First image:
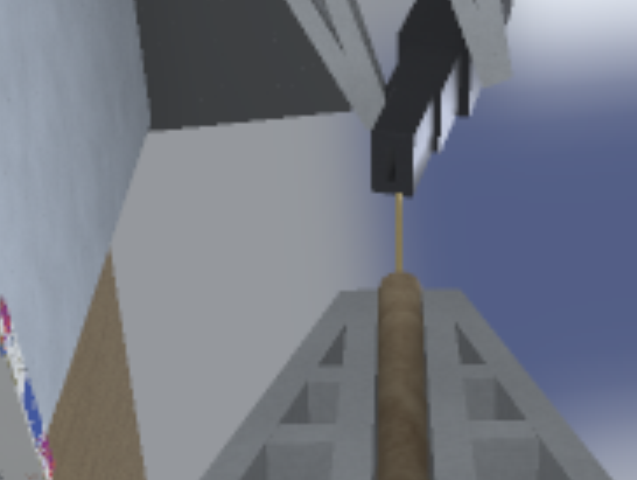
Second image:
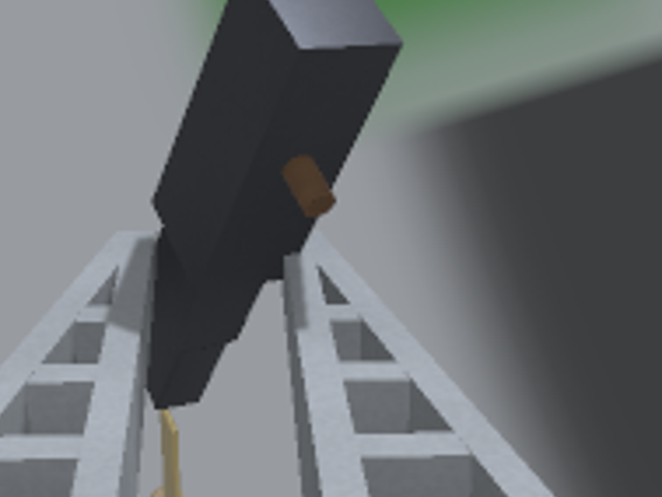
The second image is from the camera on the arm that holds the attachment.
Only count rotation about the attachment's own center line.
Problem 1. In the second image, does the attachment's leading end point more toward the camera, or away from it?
Away
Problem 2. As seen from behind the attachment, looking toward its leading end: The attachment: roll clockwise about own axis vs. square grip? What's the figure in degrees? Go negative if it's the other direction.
-23
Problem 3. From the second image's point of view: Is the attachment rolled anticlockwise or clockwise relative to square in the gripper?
Anticlockwise
